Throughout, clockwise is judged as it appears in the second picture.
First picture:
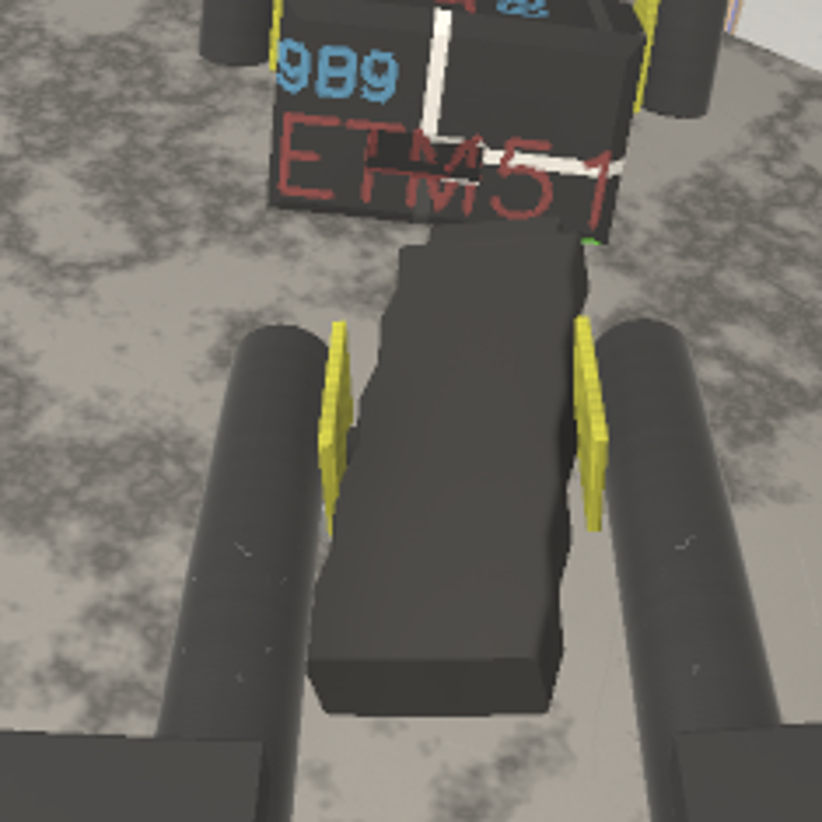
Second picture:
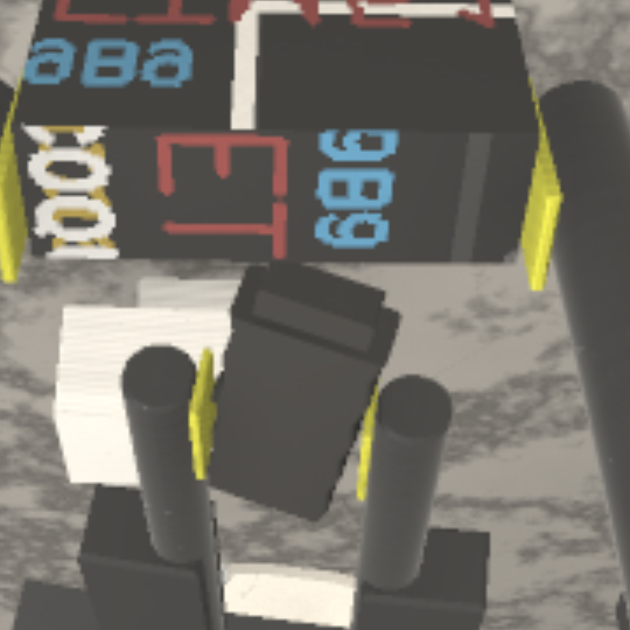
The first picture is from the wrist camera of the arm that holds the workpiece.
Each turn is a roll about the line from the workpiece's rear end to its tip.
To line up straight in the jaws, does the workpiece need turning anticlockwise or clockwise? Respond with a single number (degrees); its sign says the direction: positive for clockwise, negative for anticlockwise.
-9.5
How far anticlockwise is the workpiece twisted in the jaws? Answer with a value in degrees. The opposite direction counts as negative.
-9.5
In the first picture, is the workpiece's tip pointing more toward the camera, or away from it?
away
